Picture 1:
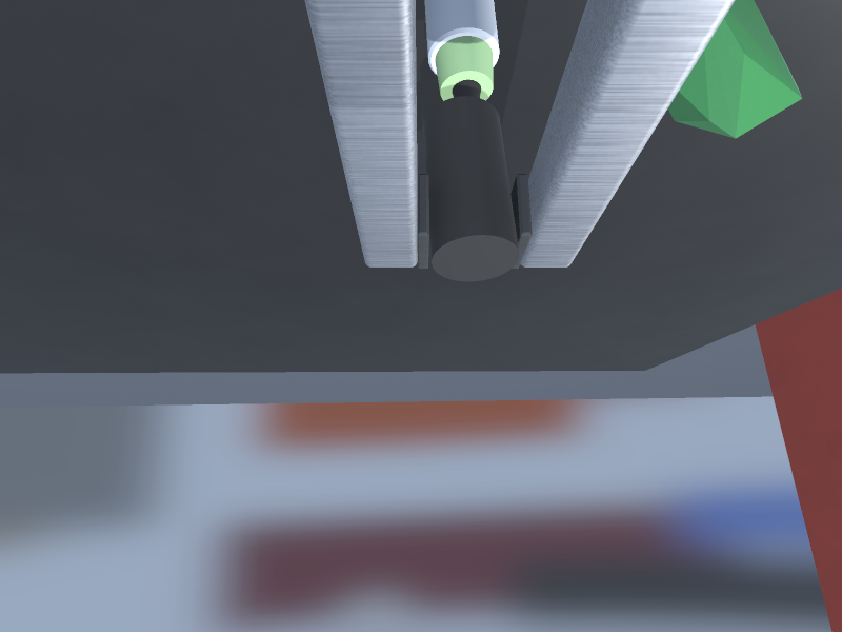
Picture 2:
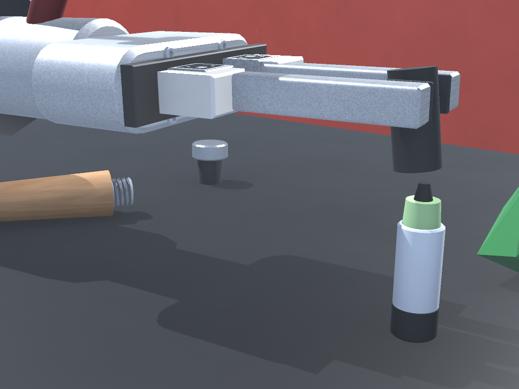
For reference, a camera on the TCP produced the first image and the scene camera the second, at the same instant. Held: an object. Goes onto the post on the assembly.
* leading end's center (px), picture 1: [461, 125]
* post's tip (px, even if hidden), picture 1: [468, 112]
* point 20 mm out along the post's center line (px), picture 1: [475, 193]
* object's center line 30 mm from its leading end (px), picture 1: [473, 247]
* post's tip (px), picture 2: [424, 182]
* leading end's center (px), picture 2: [417, 168]
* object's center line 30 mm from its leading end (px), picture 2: [412, 76]
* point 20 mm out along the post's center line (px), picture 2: [429, 123]
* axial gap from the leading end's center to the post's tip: 5 mm
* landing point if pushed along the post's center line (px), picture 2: [416, 183]
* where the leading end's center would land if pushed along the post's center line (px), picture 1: [459, 105]
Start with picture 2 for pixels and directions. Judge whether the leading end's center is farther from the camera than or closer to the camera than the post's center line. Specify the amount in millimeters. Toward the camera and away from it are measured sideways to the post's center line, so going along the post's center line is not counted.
closer, 1 mm
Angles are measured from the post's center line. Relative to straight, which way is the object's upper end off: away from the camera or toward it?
Its upper end is off away from the camera.
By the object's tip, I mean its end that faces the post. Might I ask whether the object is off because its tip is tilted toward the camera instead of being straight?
Yes
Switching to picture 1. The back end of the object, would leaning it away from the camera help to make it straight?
Yes
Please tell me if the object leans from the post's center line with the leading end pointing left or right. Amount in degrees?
left, 1 degree
